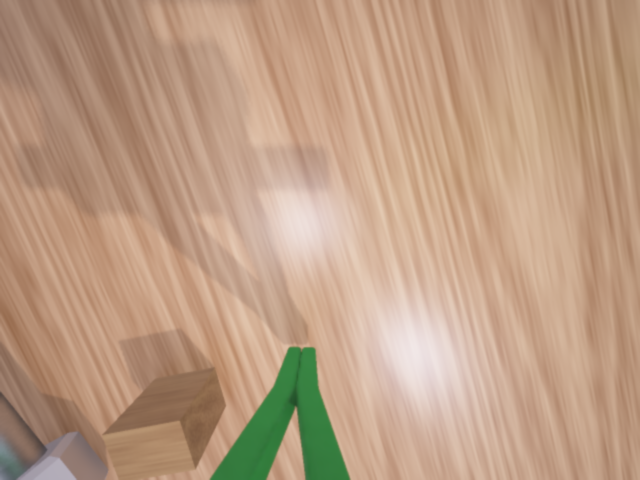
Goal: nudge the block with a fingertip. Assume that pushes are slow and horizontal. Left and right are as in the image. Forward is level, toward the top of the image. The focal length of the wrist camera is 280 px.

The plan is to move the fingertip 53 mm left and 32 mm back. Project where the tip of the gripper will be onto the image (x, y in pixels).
(189, 419)

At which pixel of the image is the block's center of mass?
(172, 418)

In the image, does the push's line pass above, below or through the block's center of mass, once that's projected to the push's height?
Below it

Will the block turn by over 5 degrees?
Yes
